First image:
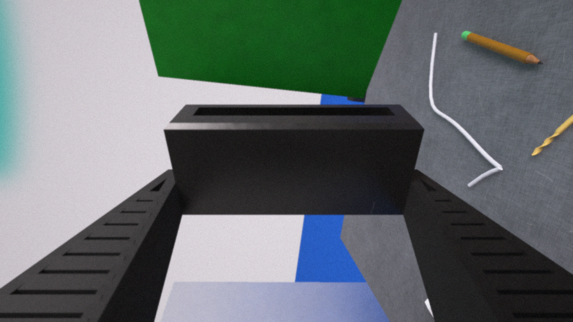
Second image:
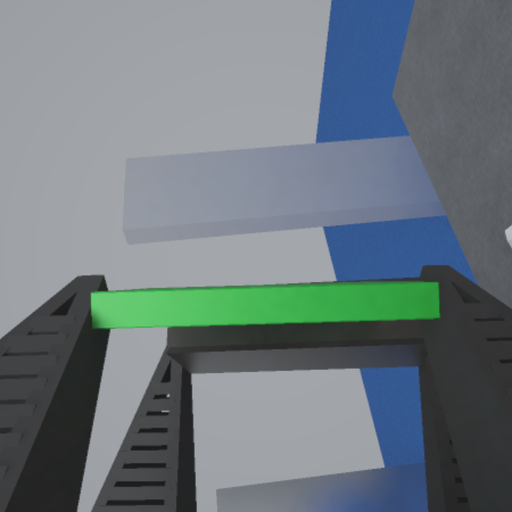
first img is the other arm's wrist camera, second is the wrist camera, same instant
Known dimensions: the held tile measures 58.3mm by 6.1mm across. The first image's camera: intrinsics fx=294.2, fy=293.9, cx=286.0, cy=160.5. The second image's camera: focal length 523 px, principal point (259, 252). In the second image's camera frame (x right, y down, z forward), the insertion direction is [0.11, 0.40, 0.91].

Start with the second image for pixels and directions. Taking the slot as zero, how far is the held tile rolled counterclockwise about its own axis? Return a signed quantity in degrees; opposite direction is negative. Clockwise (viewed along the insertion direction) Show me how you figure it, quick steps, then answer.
Across its leading end, its midline runs from (147, 300) to (374, 293)
Matched to the slot, that would run from (147, 300) to (374, 293)
So it's rolled about 0°
So: 0

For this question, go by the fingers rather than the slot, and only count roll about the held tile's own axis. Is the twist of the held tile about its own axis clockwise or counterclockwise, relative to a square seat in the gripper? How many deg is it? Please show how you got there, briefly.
Across its leading end, its midline runs from (147, 300) to (374, 293)
Square in the fingers, that would run from (147, 300) to (374, 293)
So it's rolled about 0°
So: 0 deg

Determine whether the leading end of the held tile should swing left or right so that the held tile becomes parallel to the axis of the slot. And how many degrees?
2 deg right

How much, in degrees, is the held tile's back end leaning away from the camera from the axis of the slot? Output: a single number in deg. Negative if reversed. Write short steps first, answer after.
Leading end at (261, 296)
30 mm back along its center line: (263, 301)
If it were straight, that would be at (245, 250)
The difference has a component of 50.4 px closer to the camera
At about 4.59 px/mm, that's 50.4 / 4.59 = 11.0 mm
Its back end leans asin(11.0 / 30) = 22° that way, so its leading end points farther from the camera
So: -22
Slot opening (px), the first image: (293, 111)
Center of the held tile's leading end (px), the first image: (264, 81)
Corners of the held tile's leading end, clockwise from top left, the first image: (164, 64), (360, 86), (363, 98), (158, 77)
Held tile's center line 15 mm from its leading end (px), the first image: (267, 31)
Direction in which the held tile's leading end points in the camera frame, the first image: [-0.11, 0.64, 0.76]
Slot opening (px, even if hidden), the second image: (297, 308)
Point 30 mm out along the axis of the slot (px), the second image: (290, 267)
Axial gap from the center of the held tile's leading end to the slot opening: 8.7 mm
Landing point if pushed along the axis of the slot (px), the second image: (265, 306)
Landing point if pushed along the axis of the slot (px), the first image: (265, 110)
